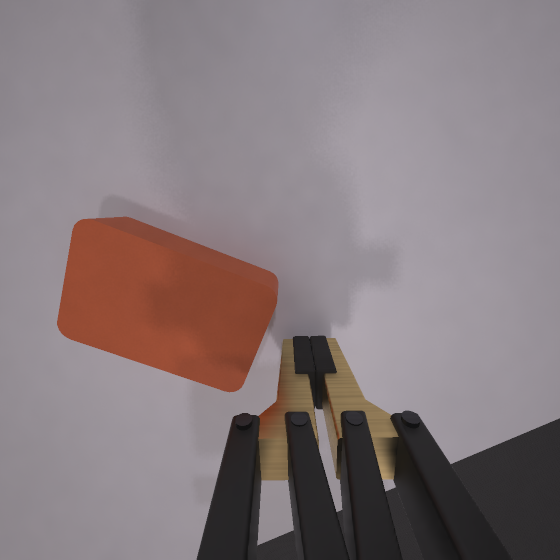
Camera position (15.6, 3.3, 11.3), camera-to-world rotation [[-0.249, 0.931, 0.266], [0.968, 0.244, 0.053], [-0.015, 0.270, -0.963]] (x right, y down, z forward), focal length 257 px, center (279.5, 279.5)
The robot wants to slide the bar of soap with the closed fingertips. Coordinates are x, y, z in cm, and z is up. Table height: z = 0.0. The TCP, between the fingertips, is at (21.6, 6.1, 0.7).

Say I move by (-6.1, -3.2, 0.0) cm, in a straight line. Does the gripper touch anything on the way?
Yes

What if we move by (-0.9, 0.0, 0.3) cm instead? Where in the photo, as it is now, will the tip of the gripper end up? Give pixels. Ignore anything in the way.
(315, 339)

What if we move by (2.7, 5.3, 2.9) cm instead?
(426, 480)
